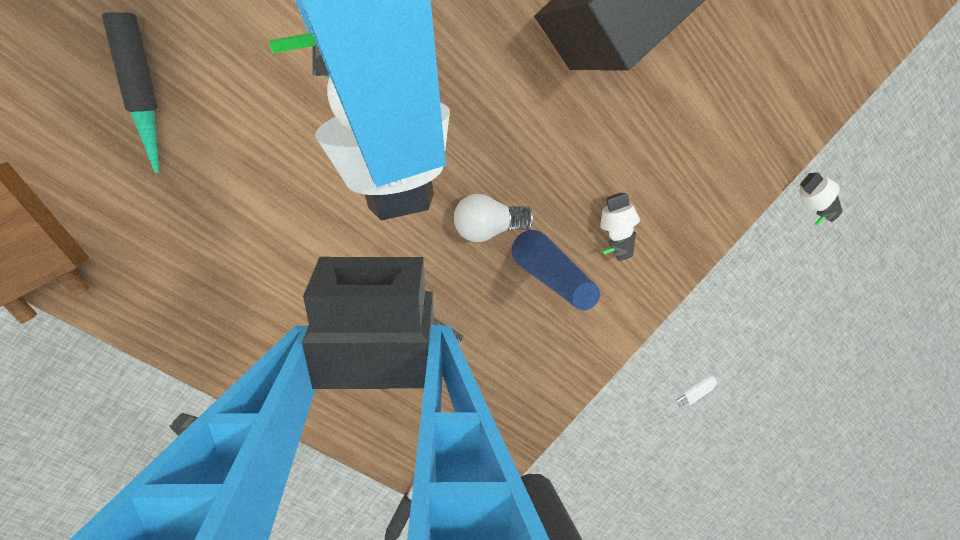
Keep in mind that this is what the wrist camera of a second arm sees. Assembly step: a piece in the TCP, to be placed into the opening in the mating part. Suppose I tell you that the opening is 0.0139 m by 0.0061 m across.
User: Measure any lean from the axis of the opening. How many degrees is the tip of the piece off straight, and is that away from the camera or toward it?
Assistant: 2°, toward the camera
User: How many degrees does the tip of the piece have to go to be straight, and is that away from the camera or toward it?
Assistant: 2°, away from the camera
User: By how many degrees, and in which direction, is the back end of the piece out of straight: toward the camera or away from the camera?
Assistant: 2°, away from the camera
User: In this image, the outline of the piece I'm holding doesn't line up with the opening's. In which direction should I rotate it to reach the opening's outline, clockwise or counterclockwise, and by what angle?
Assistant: Clockwise, 12°.
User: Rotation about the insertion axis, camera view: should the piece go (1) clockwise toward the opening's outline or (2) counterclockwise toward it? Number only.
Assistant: 1
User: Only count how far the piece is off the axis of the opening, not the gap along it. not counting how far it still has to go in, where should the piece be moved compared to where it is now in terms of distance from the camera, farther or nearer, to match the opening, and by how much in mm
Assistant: nearer, 6 mm
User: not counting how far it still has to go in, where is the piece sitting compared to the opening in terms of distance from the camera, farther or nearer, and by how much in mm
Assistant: farther, 6 mm
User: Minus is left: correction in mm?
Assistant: -8 mm
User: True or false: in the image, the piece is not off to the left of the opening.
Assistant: True
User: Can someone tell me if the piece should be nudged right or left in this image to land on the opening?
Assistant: It should be nudged left.
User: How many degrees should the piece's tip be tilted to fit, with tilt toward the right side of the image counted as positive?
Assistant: -8°
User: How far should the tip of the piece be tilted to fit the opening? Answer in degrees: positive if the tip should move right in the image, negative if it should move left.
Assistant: -8°
